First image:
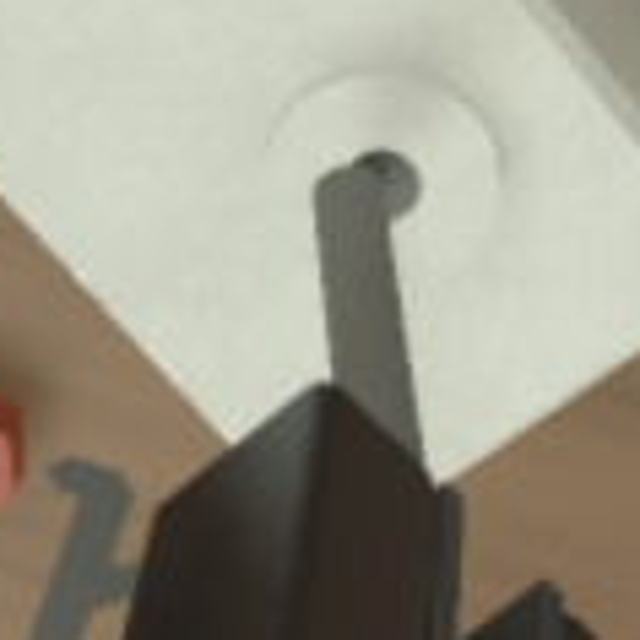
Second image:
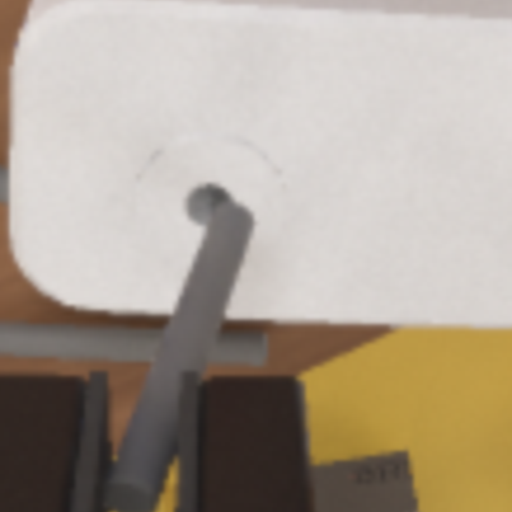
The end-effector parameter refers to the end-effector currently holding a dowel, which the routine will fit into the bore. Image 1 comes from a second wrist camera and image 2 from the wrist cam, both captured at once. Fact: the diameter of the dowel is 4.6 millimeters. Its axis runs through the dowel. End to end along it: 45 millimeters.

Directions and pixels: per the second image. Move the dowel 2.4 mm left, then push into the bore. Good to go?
Not yet. Tilt the dowel's tail end 11 degrees right, pivoting on its leading end. Then make that move, and slide it straight in.
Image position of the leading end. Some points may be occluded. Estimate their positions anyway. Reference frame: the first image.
[347, 190]
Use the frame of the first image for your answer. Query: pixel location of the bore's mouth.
[381, 185]
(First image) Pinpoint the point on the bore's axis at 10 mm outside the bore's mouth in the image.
[371, 263]
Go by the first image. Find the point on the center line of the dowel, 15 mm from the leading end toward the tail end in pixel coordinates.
[366, 339]
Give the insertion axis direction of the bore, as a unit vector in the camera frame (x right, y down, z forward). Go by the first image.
[0.00, -0.28, 0.96]
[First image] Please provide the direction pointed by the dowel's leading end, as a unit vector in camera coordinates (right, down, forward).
[-0.15, -0.39, 0.91]
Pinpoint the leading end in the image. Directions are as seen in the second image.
[233, 219]
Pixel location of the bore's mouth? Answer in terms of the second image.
[210, 205]
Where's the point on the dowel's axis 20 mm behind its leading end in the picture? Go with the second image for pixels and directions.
[193, 327]
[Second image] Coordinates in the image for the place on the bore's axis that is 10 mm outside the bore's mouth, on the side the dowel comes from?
[209, 253]
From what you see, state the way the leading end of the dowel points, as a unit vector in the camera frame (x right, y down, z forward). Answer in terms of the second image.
[0.19, -0.31, 0.93]
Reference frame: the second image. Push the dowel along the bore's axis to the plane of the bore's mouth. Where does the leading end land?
[233, 202]
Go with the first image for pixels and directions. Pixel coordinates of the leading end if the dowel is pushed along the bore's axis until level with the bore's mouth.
[351, 163]
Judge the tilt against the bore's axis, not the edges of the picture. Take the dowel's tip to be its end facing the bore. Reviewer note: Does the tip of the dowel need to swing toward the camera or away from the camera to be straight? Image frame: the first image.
The tip needs to swing 6° away from the camera.
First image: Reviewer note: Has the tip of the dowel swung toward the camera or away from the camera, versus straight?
The tip has swung 6° toward the camera.
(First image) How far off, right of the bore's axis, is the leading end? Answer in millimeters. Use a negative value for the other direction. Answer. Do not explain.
-2.1
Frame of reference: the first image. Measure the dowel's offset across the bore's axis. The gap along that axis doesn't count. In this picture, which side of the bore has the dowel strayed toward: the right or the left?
It has strayed toward the left.
